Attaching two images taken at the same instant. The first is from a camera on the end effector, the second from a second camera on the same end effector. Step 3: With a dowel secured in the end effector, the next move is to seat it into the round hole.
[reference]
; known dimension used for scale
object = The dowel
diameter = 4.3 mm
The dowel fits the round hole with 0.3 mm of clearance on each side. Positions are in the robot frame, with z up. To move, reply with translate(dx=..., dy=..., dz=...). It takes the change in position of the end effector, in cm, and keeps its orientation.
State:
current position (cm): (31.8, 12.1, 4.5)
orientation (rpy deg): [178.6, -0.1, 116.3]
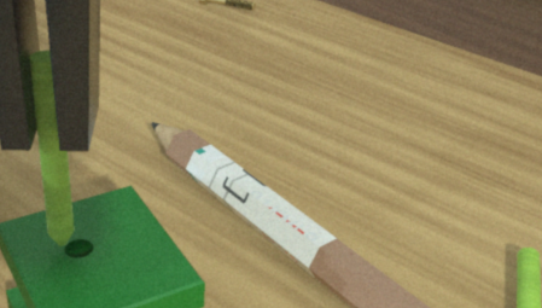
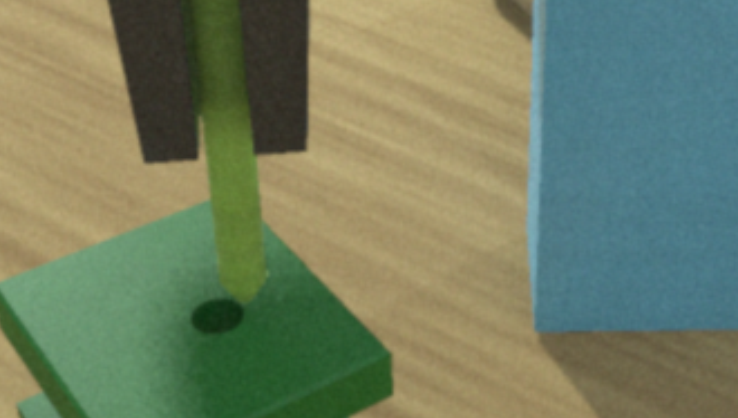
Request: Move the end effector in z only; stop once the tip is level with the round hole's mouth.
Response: translate(dx=0.0, dy=0.0, dz=-0.2)

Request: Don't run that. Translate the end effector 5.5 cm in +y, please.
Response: translate(dx=0.0, dy=5.5, dz=0.0)

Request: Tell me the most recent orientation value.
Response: [178.6, -0.1, 116.3]
